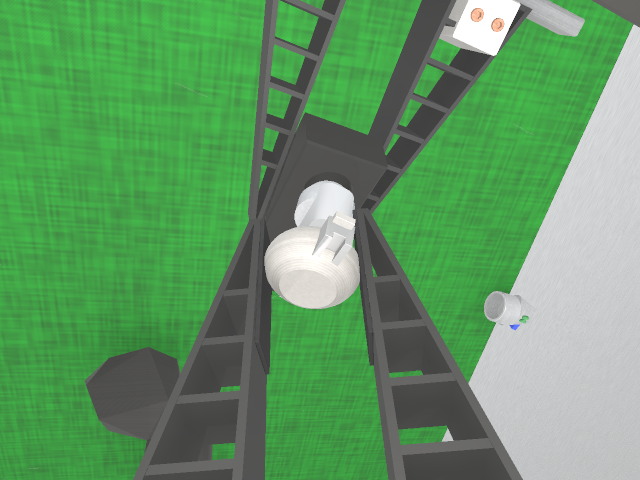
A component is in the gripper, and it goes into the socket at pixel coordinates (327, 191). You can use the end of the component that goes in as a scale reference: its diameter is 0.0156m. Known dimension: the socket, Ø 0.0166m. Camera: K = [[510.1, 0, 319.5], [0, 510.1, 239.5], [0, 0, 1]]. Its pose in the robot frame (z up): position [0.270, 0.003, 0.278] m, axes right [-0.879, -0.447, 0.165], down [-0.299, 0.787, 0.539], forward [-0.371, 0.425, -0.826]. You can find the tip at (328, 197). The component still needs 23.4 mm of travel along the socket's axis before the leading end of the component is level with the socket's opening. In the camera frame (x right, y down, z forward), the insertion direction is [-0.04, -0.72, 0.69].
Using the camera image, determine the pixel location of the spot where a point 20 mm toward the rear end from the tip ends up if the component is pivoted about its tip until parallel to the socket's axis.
(332, 250)
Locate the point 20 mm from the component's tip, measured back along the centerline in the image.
(317, 247)
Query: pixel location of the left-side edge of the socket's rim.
(303, 193)
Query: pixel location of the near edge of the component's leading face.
(327, 180)
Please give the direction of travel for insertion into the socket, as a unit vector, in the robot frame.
[0.00, -0.26, -0.97]
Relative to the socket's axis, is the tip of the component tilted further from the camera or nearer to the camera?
further
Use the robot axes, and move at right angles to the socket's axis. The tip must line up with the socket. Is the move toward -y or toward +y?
+y
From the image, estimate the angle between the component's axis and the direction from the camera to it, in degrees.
39.5°
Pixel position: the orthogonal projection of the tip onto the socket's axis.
(332, 242)
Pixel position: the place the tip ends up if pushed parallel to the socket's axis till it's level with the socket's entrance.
(324, 147)
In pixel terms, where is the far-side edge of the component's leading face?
(329, 214)
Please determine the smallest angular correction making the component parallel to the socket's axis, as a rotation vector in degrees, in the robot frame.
[3, -11, 3]
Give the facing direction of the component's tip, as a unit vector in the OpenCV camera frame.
[0.15, -0.68, 0.71]
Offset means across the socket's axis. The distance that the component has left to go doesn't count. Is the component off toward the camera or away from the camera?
toward the camera
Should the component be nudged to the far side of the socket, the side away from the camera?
Yes
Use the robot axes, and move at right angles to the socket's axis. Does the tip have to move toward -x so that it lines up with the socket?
yes
